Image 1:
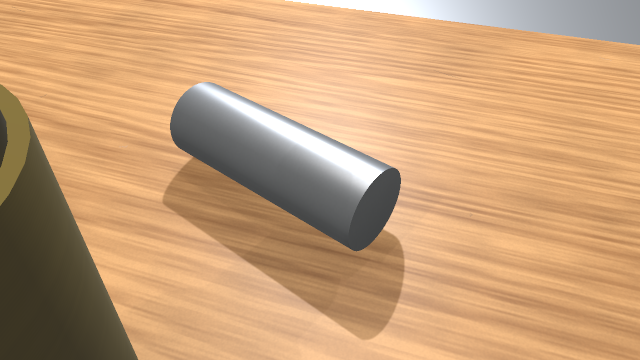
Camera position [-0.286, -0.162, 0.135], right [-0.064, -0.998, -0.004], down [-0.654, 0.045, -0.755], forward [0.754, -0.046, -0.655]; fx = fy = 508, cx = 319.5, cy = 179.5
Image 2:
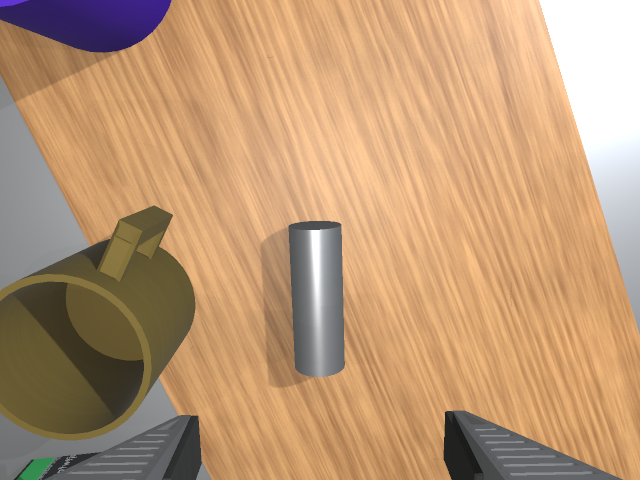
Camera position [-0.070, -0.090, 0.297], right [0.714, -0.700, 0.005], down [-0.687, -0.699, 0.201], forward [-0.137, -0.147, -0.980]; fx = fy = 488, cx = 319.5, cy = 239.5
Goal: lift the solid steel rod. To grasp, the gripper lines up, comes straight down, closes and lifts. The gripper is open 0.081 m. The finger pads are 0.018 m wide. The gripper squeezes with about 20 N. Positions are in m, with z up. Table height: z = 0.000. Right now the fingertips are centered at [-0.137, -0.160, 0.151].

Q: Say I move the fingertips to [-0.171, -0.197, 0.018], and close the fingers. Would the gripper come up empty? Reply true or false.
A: true
